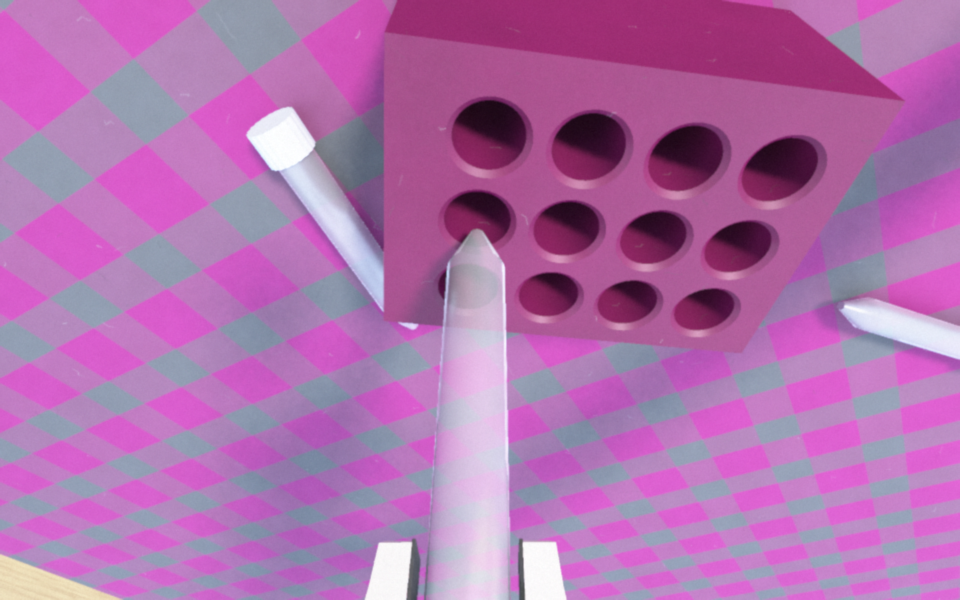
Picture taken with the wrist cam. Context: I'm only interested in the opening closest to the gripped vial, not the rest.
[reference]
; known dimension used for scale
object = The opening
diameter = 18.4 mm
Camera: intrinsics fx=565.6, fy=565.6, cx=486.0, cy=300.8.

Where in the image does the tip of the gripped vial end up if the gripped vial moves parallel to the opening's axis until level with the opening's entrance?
[476, 233]
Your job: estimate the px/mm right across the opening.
3.7
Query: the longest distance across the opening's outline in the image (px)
67 px
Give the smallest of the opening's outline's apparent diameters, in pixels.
55 px
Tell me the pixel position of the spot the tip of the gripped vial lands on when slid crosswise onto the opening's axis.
[477, 224]
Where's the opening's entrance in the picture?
[477, 223]
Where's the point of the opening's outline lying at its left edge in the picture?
[443, 222]
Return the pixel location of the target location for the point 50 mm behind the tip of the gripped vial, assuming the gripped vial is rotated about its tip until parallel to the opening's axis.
[473, 375]
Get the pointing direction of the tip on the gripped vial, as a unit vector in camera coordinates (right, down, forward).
[0.01, -0.76, 0.65]
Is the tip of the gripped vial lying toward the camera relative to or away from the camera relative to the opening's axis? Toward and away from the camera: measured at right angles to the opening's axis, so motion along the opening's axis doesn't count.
away
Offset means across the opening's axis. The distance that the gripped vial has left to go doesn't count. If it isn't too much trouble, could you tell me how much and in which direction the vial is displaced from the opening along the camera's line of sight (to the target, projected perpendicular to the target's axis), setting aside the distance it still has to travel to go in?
3.3 mm away from the camera
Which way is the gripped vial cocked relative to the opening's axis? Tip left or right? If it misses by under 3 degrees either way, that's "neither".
neither
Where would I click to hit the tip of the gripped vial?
[476, 234]
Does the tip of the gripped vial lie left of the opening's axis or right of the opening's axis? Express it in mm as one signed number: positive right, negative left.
0.0
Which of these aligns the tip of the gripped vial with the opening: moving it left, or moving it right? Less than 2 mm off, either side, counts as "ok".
ok
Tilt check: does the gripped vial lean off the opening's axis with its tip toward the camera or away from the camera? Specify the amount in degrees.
toward, 7 degrees
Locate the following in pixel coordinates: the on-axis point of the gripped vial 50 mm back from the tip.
[472, 391]
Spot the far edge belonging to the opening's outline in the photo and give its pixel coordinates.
[476, 250]
